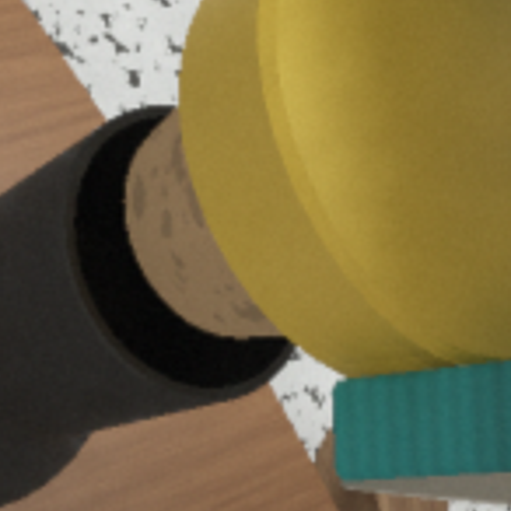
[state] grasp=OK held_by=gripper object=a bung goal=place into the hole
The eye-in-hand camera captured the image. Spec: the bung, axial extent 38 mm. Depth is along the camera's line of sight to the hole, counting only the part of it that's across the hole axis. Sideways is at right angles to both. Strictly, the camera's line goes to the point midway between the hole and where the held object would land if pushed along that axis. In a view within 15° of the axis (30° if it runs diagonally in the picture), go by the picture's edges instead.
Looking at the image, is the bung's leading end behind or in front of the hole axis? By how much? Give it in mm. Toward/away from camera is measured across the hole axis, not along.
3 mm behind
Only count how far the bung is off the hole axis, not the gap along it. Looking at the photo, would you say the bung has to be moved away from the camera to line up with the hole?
No
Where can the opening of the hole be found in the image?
[195, 249]
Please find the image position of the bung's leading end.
[221, 224]
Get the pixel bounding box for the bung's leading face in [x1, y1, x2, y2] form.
[125, 117, 309, 335]
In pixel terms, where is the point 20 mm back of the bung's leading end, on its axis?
[335, 173]
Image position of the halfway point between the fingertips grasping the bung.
[354, 162]
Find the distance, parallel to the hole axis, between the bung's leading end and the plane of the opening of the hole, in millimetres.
3 mm
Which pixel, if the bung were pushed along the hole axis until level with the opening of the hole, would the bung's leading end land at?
[208, 230]
